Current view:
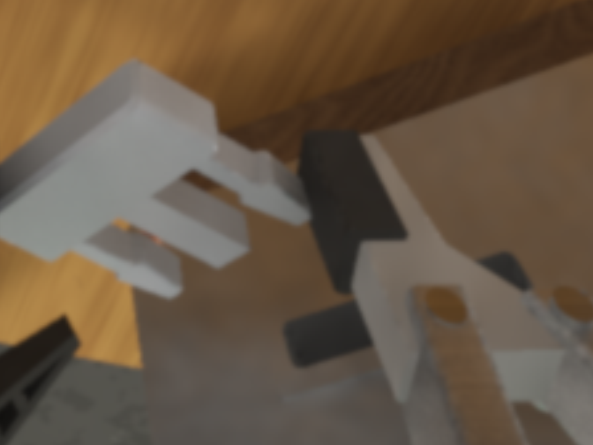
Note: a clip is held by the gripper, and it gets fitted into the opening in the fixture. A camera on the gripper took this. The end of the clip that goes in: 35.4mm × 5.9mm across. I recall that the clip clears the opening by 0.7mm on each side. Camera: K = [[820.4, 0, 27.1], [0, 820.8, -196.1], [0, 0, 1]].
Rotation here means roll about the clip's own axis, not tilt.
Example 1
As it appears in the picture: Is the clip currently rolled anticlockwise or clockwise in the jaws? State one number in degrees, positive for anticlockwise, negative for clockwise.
-8

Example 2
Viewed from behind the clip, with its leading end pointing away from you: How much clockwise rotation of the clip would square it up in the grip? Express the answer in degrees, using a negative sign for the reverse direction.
-8

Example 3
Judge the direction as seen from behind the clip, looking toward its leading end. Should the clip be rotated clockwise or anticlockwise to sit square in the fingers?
anticlockwise

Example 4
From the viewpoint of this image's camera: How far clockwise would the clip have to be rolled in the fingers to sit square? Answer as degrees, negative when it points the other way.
-8
